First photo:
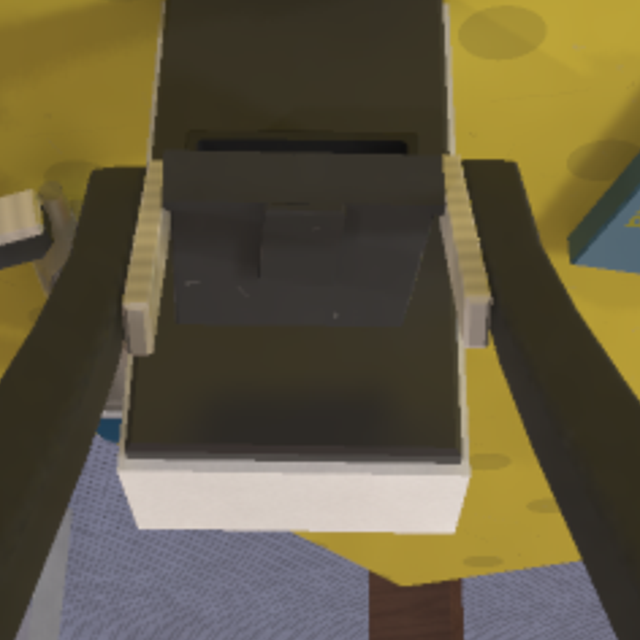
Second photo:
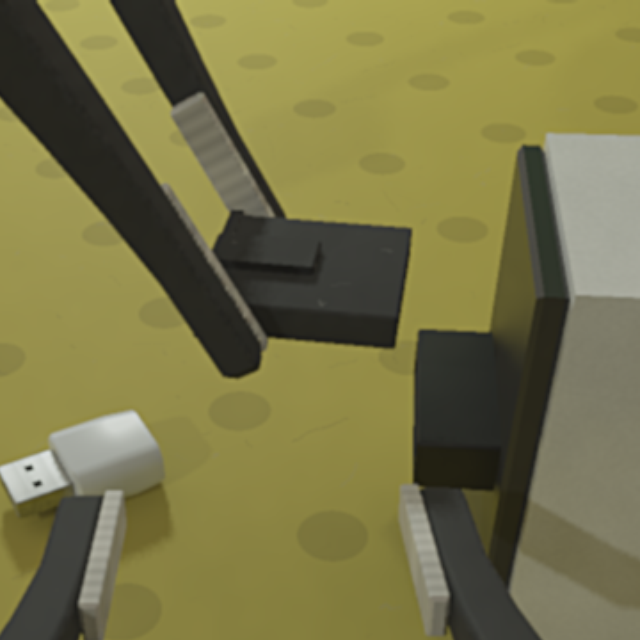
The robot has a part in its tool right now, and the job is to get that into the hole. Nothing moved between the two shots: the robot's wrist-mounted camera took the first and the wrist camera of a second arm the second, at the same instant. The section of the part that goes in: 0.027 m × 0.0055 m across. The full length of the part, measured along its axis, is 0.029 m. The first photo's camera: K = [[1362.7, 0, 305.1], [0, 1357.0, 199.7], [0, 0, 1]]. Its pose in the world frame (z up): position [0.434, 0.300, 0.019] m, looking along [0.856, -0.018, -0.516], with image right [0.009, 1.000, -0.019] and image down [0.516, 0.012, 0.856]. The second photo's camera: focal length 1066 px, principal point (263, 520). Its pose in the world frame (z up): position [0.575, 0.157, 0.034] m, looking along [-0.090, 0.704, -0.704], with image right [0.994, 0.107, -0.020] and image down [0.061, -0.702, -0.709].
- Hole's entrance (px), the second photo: (414, 404)
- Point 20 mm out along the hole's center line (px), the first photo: (300, 67)
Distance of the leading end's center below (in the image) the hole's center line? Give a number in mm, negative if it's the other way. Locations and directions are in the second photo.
-18.2
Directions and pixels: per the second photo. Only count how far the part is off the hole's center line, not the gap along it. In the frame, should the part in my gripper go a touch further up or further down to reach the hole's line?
down
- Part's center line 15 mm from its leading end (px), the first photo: (296, 245)
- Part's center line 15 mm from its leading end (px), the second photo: (305, 277)
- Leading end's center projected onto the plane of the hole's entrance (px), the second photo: (427, 286)
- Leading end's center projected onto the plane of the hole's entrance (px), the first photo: (289, 318)
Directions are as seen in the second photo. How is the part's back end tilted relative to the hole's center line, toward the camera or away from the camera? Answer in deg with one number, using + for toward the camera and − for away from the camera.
-3
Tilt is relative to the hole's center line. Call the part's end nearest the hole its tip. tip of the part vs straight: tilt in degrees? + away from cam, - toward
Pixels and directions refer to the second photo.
-3°
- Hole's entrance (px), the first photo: (301, 159)
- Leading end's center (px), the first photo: (289, 305)
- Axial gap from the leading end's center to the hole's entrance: 3.4 mm
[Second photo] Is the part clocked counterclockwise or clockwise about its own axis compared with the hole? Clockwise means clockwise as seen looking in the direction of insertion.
Counterclockwise
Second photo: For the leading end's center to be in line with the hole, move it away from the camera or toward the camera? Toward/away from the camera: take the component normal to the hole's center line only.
Away
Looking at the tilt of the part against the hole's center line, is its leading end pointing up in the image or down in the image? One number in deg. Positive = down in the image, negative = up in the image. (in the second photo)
3
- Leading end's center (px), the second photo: (404, 285)
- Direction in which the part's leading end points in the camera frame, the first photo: [-0.06, 0.51, 0.86]
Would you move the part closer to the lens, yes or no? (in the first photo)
No
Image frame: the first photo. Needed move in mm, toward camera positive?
-23.0 mm
